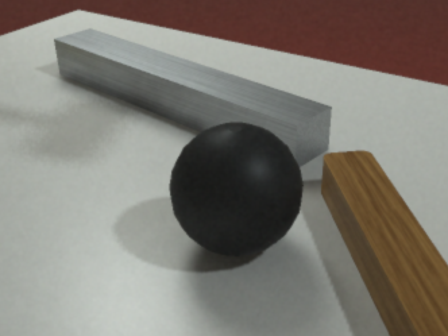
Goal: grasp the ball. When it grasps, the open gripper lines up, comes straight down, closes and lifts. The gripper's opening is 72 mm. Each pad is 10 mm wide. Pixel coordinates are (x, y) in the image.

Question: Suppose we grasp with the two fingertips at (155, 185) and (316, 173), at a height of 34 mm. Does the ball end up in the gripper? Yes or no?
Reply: Yes
